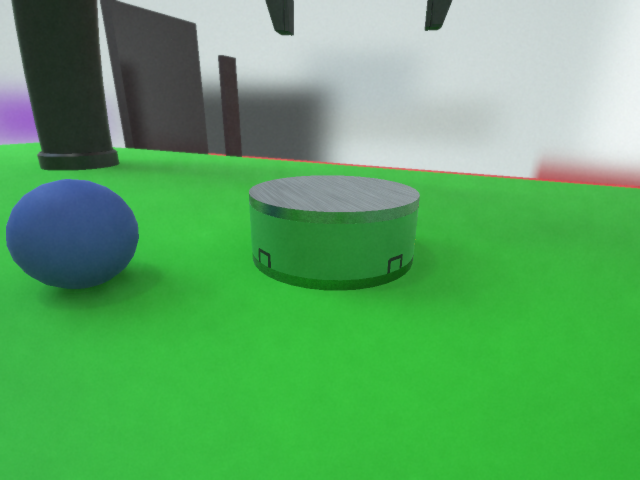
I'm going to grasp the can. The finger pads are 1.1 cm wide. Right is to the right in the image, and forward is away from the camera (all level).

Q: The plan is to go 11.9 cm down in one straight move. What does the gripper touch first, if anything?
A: The table
